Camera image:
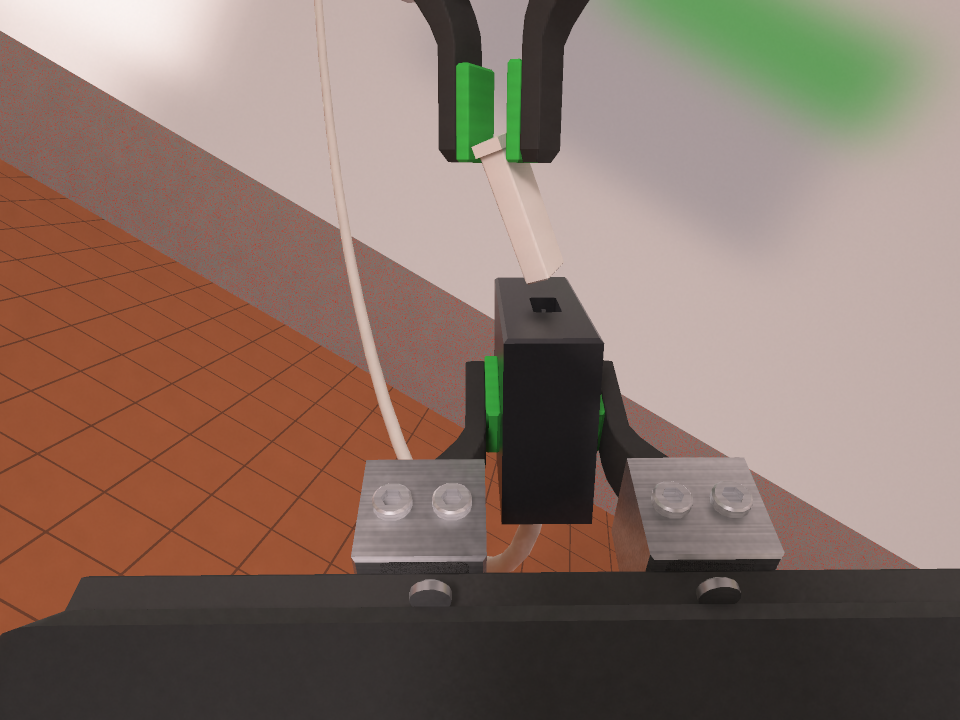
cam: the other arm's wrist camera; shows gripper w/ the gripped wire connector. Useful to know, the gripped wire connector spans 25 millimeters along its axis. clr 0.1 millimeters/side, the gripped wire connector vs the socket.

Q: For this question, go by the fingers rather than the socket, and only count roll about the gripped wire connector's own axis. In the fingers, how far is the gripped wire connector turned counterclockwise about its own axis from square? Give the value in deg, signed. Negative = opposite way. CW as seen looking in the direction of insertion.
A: 2
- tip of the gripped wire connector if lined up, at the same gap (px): [545, 282]
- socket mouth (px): [545, 304]
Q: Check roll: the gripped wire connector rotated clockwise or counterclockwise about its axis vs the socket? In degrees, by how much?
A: clockwise, 27 degrees
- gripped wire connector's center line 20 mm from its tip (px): [507, 165]
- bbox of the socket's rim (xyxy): [528, 297, 562, 312]
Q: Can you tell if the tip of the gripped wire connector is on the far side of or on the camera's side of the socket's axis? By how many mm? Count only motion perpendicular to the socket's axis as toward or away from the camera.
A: far side, 6.1 mm
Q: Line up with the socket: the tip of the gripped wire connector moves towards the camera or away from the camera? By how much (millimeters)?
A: towards, 6.1 mm
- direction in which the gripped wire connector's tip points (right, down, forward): [0.36, 0.88, 0.31]
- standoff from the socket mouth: 4.0 mm
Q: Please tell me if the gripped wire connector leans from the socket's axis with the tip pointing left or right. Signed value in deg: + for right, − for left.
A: 21
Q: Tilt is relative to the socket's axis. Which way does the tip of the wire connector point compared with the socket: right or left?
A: Right
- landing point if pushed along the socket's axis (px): [545, 295]
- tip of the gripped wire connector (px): [545, 273]
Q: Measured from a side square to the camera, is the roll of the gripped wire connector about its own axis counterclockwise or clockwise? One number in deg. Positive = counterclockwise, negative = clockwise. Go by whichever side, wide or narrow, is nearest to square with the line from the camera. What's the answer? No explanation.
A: -25
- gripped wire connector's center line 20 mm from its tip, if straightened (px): [549, 157]
